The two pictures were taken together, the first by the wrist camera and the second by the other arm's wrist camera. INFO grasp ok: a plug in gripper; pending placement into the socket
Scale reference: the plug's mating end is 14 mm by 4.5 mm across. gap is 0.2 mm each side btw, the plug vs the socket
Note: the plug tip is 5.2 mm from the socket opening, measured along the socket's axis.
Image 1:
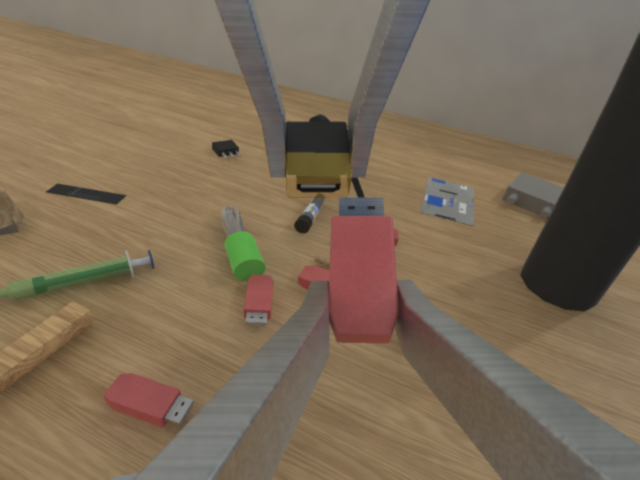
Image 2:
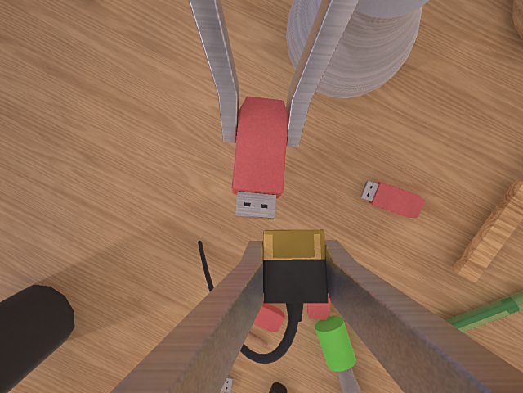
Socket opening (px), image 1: (318, 188)
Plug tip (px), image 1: (360, 201)
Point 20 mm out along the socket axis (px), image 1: (321, 241)
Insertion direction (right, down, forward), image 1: [-0.04, -0.88, 0.47]
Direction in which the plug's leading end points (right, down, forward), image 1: [0.04, -0.86, 0.51]
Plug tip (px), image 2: (254, 218)
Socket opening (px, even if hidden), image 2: (292, 232)
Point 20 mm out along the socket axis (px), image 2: (291, 178)
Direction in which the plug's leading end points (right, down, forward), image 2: [-0.08, 0.98, -0.21]
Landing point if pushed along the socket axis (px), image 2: (254, 232)
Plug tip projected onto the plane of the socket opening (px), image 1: (359, 188)
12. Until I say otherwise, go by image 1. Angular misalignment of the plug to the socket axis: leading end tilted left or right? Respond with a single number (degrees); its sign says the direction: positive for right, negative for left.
4.5
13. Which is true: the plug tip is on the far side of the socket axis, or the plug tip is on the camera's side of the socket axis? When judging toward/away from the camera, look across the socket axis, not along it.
Far side
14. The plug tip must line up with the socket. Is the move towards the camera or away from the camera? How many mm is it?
2.0 mm towards
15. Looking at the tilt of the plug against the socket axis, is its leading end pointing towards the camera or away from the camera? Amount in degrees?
2.9 degrees away
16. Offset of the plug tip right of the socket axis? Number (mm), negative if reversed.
13.4
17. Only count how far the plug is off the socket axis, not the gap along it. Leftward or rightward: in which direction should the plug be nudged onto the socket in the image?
Leftward
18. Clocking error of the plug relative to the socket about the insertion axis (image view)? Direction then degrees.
CCW 6.5 deg
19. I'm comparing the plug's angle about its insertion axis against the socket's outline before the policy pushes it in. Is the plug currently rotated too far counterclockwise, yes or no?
Yes.
